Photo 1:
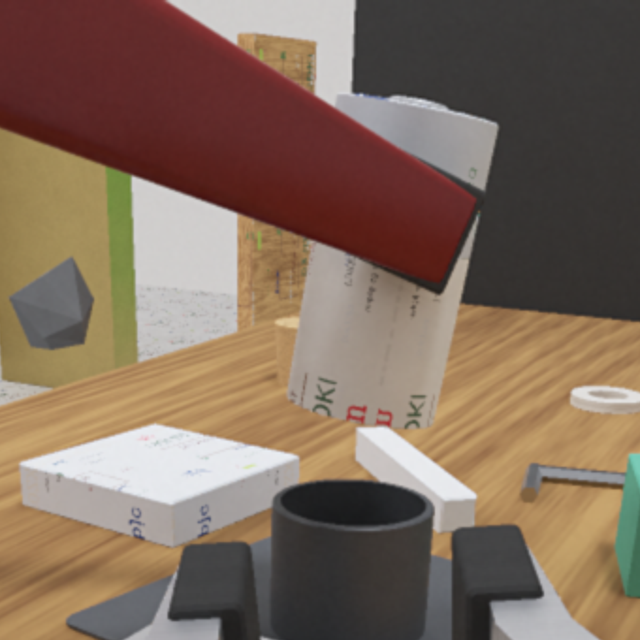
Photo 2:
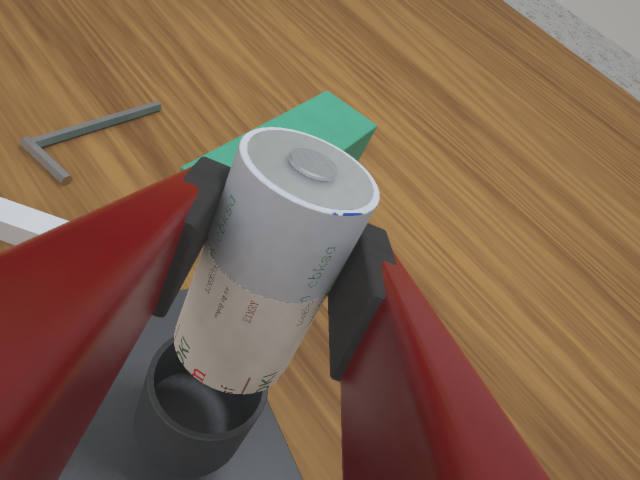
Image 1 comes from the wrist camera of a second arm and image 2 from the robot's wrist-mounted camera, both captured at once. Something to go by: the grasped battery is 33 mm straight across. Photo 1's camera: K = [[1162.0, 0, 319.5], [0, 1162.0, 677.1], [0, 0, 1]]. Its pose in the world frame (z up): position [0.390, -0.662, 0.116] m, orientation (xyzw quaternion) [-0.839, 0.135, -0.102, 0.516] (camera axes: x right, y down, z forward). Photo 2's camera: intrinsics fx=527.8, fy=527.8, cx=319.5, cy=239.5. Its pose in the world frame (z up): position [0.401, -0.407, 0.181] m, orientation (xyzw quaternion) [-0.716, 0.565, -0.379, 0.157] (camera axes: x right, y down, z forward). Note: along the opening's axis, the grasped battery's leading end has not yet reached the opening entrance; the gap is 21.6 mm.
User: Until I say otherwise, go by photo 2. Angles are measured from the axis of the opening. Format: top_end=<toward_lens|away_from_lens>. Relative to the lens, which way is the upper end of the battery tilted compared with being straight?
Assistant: top_end=away_from_lens
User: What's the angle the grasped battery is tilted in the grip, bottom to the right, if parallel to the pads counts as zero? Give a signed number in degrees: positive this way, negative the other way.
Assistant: 0
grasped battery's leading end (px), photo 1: [359, 410]
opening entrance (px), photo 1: [353, 502]
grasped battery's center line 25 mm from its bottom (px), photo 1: [382, 293]
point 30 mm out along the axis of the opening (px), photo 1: [359, 370]
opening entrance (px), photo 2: [210, 380]
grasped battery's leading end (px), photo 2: [232, 344]
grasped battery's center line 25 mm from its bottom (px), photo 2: [260, 282]
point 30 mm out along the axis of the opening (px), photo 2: [235, 327]
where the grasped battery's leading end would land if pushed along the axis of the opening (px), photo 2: [214, 381]
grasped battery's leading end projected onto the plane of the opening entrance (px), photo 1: [355, 504]
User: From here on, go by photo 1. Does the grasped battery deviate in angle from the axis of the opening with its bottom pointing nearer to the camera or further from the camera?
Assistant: nearer
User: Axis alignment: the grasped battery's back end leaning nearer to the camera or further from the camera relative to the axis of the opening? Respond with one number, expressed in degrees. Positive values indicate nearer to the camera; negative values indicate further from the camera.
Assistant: -3
